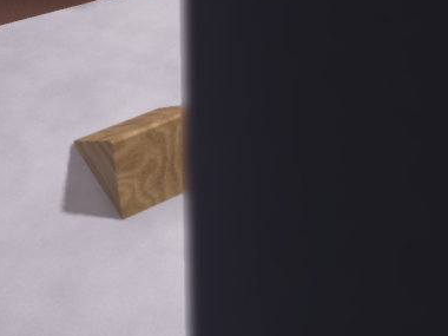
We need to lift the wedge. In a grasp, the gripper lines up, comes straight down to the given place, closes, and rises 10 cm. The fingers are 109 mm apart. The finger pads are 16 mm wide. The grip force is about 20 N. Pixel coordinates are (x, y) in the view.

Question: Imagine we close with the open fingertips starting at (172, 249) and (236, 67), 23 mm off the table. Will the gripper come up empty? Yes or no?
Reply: Yes
